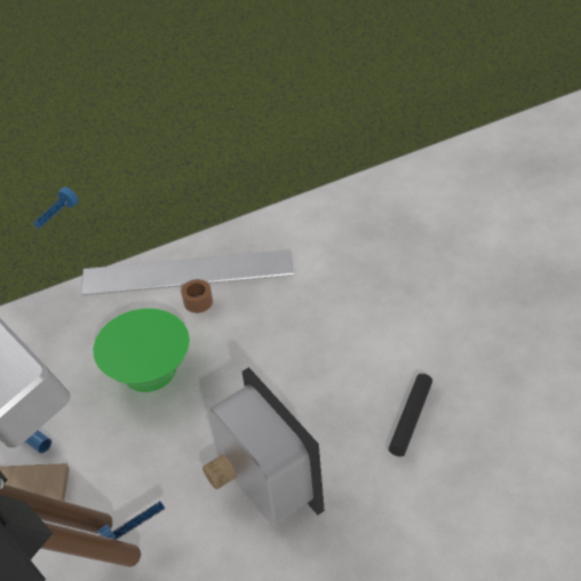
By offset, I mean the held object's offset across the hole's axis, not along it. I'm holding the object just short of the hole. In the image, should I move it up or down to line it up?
down
